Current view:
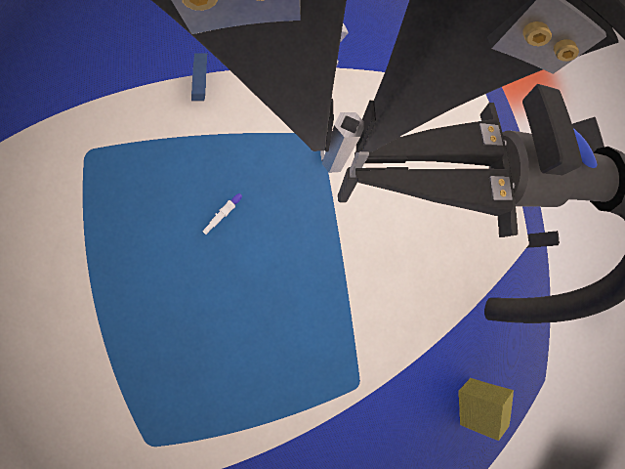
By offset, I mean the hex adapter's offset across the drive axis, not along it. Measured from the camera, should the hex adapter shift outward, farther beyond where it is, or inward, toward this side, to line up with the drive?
Outward
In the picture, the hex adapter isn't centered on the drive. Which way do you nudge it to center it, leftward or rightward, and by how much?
Rightward, 15.0 mm
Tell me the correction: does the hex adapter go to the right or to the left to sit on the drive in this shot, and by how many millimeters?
To the right, 15.0 millimeters
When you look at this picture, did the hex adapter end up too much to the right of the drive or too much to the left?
left
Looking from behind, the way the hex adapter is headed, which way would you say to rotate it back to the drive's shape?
Counterclockwise.
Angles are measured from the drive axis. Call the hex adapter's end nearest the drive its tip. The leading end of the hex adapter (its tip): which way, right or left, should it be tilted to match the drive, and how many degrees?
Right, 5°
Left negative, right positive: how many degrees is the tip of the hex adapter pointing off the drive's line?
-5°
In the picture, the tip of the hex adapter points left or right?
left
